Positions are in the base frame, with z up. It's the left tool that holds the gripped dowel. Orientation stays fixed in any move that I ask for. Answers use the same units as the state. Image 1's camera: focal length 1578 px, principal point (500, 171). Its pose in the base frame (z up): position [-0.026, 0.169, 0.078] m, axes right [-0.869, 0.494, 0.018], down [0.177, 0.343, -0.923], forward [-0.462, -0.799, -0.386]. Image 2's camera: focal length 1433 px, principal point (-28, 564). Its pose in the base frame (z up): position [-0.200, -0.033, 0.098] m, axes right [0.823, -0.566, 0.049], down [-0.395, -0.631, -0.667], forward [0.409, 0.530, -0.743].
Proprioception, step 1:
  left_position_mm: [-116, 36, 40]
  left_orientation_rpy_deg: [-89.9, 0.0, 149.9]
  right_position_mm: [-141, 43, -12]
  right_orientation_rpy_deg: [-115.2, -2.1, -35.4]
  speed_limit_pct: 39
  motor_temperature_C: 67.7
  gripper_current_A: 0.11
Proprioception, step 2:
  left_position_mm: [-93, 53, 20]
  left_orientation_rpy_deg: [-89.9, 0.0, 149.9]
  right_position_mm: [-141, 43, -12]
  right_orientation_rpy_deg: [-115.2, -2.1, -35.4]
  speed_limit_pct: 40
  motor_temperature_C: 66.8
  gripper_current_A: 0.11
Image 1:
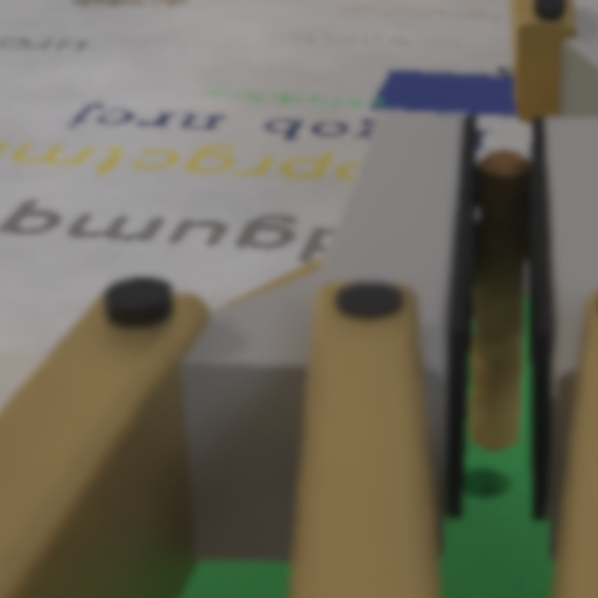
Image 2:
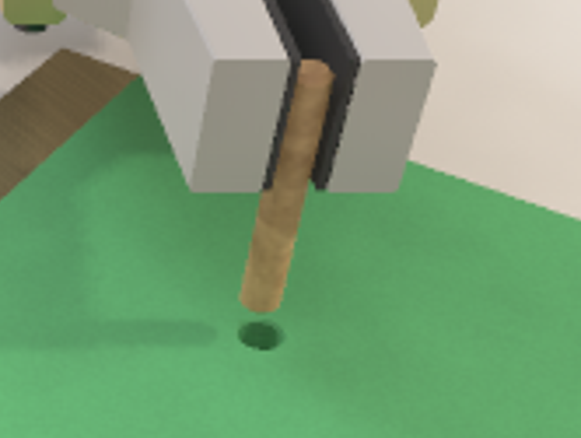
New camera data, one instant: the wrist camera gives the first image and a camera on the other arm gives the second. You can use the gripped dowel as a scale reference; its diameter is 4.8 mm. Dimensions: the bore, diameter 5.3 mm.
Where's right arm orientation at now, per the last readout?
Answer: [-115.2, -2.1, -35.4]
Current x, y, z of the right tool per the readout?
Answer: [-141, 43, -12]
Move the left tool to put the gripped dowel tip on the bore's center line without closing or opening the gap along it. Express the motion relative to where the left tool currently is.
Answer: [1, -1, 0]
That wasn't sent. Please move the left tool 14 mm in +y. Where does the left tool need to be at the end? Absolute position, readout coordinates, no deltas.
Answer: [-93, 67, 20]
